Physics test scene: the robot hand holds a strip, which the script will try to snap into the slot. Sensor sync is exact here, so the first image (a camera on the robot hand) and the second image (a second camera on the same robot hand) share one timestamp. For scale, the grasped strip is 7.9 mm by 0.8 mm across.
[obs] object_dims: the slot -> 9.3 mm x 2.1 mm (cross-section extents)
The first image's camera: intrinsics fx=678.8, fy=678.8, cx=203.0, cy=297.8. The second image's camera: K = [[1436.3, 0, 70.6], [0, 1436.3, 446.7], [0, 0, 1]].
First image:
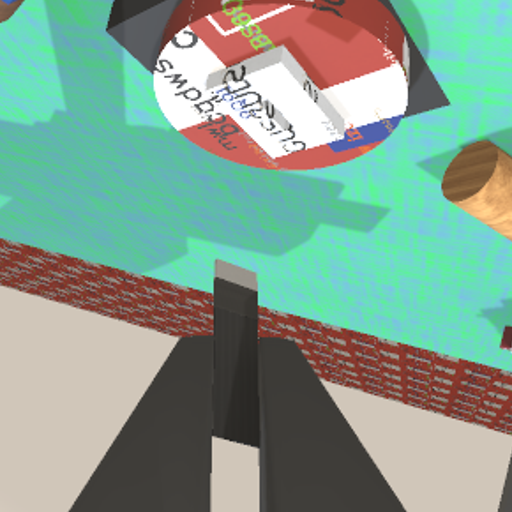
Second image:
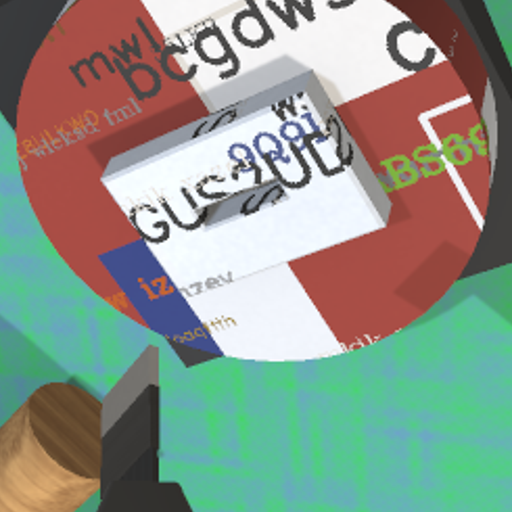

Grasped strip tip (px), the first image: [235, 267]
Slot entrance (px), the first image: [276, 116]
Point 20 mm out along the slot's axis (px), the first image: [263, 212]
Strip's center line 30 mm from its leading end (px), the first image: [236, 426]
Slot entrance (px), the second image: [239, 204]
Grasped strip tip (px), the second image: [129, 374]
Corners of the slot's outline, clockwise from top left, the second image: [193, 212], [275, 179], [286, 197], [204, 229]
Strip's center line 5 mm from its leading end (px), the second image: [129, 423]
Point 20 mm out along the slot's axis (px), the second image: [189, 337]
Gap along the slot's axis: 30 mm
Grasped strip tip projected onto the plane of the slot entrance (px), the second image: [213, 168]
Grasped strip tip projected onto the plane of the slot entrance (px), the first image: [256, 124]
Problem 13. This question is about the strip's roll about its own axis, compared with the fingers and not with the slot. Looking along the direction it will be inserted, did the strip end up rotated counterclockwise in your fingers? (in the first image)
No
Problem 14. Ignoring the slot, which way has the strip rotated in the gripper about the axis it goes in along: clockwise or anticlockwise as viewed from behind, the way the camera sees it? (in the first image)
clockwise
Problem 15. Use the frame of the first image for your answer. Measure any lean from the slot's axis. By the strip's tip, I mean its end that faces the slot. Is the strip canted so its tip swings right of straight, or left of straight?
Left
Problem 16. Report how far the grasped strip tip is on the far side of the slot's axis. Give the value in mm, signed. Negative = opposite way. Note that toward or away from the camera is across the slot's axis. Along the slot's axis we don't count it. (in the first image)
+3
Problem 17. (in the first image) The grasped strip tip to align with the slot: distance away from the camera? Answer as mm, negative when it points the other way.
-3
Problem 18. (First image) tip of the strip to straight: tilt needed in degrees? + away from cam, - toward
-16°
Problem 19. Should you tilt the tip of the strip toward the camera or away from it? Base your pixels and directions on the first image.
toward
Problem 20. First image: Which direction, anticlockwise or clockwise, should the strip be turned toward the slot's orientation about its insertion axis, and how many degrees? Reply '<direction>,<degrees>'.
clockwise,26
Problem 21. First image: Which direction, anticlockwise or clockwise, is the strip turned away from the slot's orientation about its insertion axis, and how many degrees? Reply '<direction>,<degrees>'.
anticlockwise,26
